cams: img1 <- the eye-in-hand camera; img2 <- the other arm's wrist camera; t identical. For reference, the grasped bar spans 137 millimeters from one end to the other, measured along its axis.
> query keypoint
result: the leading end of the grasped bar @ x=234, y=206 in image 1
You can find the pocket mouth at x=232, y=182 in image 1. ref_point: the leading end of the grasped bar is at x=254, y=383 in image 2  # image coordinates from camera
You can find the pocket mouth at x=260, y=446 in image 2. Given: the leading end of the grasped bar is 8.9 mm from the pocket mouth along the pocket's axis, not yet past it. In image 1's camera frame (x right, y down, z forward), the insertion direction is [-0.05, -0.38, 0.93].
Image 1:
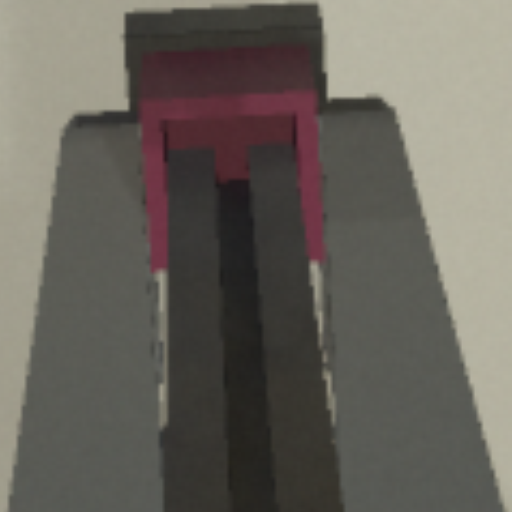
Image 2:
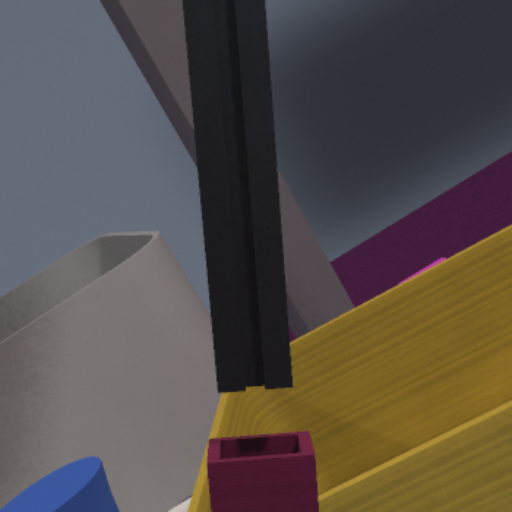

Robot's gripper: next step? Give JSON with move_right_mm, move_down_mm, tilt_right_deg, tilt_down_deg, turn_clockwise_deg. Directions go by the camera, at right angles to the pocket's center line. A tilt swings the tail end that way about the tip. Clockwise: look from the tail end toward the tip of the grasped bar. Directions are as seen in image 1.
{"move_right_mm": 0.0, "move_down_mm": 0.0, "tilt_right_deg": 0, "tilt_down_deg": 0, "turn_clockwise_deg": 0}
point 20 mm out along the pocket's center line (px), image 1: x=236, y=239
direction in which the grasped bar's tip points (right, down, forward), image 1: [-0.05, -0.38, 0.93]
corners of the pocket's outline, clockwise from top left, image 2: x=220, y=440, x=297, y=434, x=301, y=452, x=219, y=459
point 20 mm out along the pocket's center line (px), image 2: x=248, y=301
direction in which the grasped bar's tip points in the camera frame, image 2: [0.07, 0.95, 0.30]
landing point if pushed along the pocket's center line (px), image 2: x=260, y=446
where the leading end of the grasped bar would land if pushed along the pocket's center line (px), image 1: x=232, y=182
